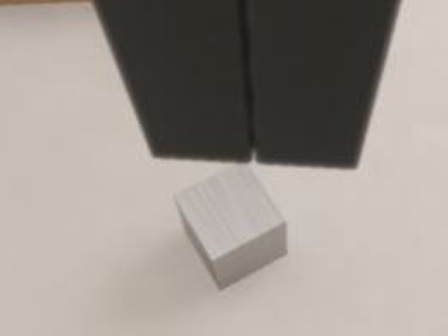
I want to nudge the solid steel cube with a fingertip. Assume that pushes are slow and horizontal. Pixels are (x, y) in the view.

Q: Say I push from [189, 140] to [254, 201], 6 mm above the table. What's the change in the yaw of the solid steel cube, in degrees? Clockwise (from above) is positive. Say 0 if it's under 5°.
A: 35
